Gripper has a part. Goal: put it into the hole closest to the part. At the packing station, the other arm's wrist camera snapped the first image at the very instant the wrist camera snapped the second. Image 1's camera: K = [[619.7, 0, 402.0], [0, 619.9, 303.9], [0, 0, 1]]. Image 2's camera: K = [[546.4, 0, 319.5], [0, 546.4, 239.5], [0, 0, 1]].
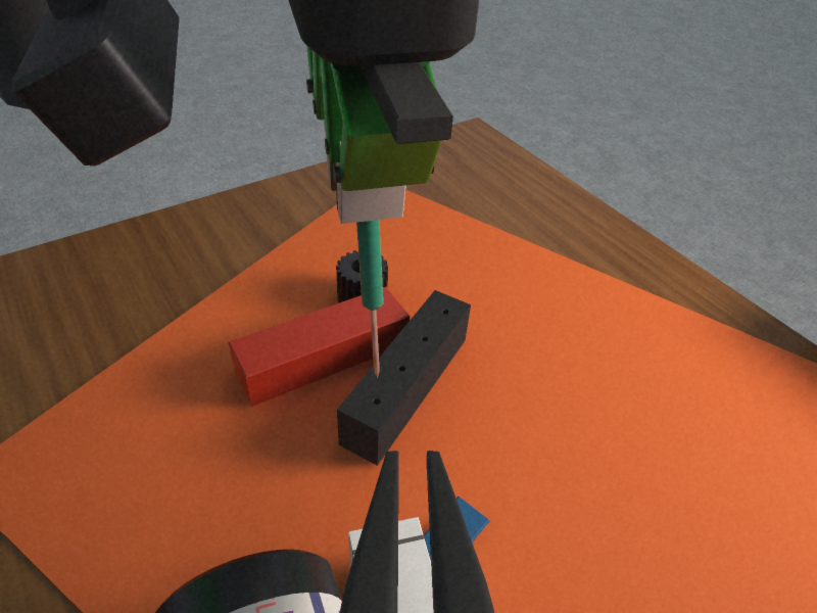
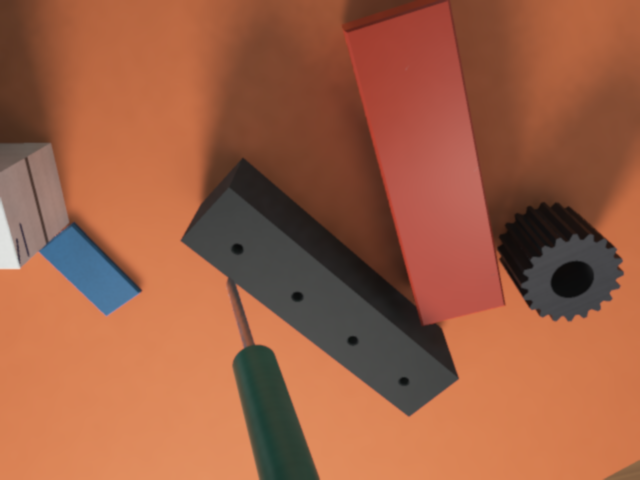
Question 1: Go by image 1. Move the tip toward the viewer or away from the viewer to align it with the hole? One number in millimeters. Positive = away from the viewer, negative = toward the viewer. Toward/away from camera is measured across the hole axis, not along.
0
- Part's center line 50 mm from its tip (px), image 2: [276, 435]
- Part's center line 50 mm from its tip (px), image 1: [370, 258]
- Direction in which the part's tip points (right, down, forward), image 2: [-0.28, -0.40, 0.87]
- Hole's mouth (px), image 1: [376, 401]

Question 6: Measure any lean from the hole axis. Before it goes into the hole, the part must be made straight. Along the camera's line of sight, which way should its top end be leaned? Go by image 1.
Toward the camera

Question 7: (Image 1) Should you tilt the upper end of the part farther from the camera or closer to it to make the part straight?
closer
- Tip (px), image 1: [377, 377]
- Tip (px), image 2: [228, 277]
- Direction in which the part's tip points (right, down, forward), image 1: [0.03, 0.89, 0.46]
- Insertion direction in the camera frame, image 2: [0.01, -0.43, 0.91]
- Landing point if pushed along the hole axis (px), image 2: [237, 249]
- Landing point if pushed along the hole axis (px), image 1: [376, 400]
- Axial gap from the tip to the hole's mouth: 15 mm
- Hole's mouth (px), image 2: [237, 248]

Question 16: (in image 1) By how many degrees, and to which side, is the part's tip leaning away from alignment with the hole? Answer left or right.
4 degrees, right

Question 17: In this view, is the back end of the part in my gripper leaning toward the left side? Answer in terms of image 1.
Yes
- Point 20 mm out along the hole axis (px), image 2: [224, 289]

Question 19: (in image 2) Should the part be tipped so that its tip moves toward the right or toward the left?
Its tip should move toward the right.

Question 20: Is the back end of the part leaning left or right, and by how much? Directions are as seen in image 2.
Right, 16°
